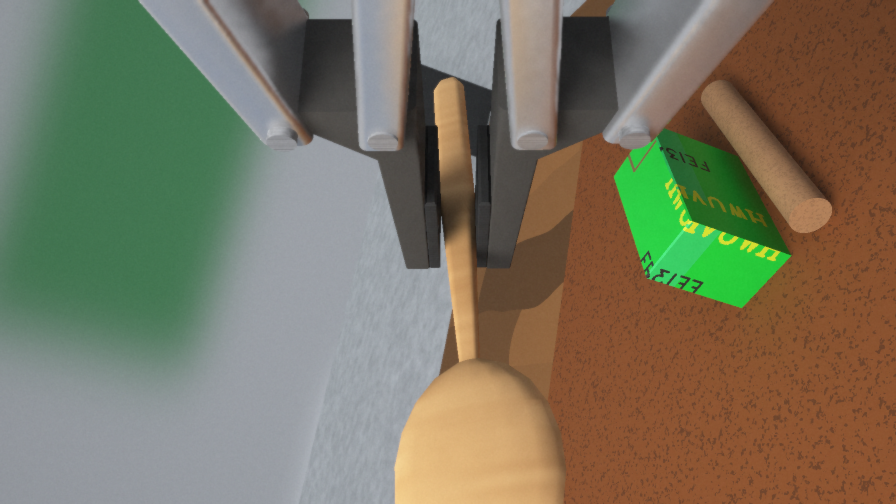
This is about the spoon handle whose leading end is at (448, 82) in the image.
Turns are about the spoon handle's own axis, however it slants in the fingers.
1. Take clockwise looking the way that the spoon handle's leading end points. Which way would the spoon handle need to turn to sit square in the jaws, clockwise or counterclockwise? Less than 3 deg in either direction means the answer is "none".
Clockwise

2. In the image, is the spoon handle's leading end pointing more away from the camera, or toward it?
Away

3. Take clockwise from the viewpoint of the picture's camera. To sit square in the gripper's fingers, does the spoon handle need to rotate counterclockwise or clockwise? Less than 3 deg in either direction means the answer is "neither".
Clockwise

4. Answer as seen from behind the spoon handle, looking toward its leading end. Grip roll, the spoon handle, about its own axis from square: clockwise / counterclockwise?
Counterclockwise
